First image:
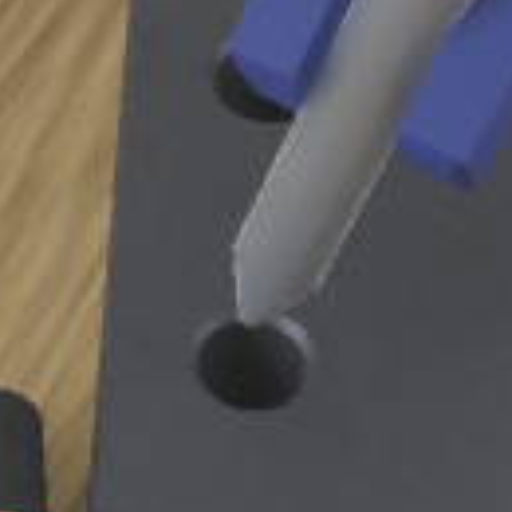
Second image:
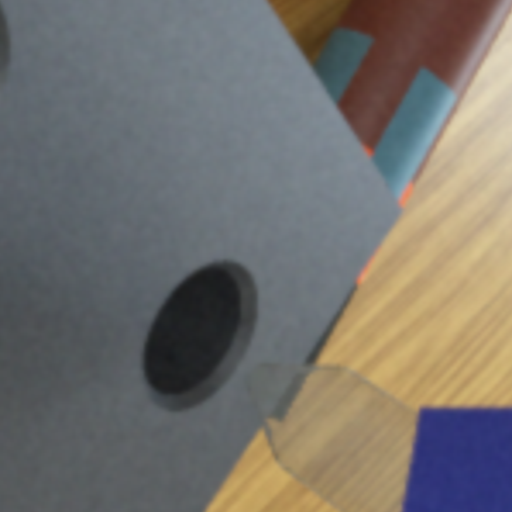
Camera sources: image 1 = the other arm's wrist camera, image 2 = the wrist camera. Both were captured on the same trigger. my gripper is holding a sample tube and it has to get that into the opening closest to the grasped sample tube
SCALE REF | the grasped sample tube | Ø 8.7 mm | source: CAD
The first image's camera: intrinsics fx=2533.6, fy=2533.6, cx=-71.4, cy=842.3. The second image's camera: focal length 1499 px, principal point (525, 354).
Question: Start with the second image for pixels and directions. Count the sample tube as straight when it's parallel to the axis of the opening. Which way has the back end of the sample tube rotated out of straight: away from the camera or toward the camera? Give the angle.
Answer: Toward the camera, 12°

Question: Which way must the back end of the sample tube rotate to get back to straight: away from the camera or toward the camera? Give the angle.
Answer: Away from the camera, 12°

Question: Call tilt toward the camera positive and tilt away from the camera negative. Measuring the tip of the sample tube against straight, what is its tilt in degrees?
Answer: -12°

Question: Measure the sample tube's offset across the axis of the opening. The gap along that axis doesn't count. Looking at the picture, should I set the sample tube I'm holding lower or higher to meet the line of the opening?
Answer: higher

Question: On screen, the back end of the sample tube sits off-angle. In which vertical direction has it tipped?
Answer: Down

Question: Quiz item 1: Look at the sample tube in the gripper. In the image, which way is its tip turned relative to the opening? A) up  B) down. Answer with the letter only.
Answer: A

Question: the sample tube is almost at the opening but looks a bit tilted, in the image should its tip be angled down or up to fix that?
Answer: its tip should be angled down.

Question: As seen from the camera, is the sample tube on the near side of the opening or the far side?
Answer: far

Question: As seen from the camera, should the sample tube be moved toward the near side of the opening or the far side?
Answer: near
